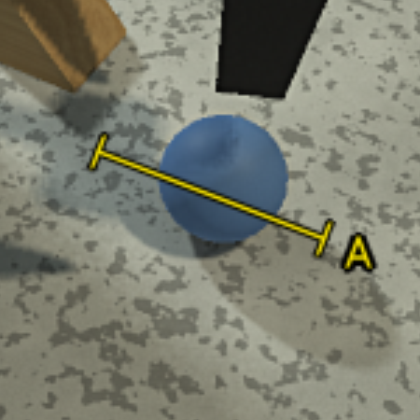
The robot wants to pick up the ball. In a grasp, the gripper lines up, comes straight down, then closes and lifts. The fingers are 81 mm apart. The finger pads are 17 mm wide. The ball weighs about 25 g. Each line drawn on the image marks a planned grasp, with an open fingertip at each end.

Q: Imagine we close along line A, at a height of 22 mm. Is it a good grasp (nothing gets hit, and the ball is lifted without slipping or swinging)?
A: Yes
